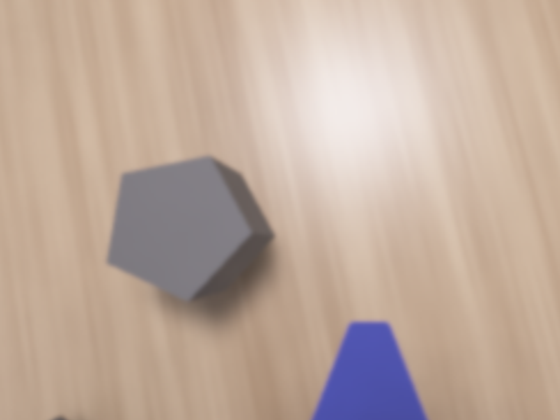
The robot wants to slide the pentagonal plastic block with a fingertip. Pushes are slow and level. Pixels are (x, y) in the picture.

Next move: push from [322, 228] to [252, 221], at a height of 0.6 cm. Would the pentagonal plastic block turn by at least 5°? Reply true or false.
false
